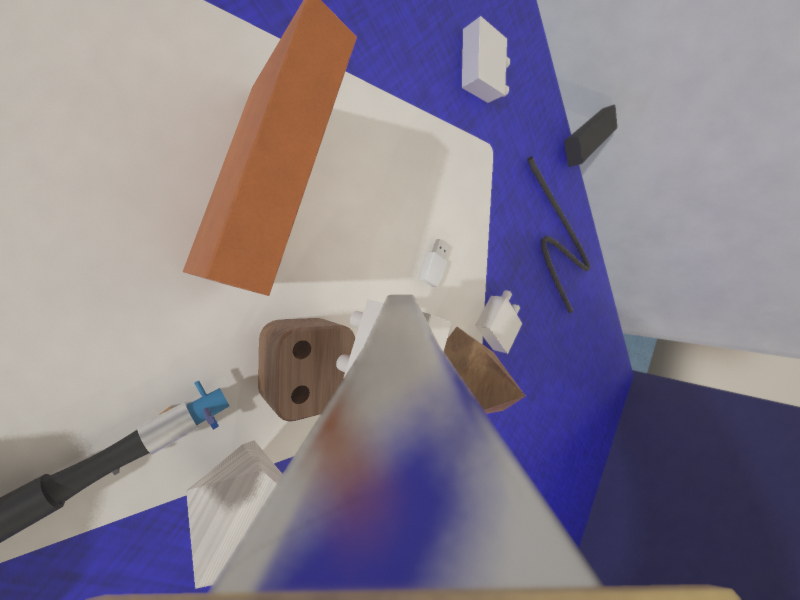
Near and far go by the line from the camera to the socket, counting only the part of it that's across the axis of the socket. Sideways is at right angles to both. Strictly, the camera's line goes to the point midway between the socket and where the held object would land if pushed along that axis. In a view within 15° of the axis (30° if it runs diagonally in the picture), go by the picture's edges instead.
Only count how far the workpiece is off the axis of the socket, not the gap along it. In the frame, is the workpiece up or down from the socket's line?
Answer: It's up from the line in the frame.

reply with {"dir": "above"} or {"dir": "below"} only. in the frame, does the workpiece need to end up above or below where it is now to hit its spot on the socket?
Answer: {"dir": "below"}

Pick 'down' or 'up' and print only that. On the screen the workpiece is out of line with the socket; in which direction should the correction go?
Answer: down

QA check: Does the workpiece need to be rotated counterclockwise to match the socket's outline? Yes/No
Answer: Yes

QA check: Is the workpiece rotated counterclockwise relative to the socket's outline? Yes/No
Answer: No

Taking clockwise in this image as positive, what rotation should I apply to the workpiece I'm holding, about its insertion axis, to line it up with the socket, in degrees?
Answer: -15.7°

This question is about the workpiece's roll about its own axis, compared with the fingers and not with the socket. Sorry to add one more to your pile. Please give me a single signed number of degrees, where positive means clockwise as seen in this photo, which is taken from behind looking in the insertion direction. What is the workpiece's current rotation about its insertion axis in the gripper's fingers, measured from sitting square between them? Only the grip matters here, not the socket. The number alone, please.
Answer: 26.1

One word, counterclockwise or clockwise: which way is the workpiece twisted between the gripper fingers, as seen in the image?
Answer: clockwise

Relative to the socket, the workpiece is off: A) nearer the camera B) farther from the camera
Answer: B

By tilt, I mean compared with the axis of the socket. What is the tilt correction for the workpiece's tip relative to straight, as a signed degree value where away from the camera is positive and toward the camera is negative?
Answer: +9.2°
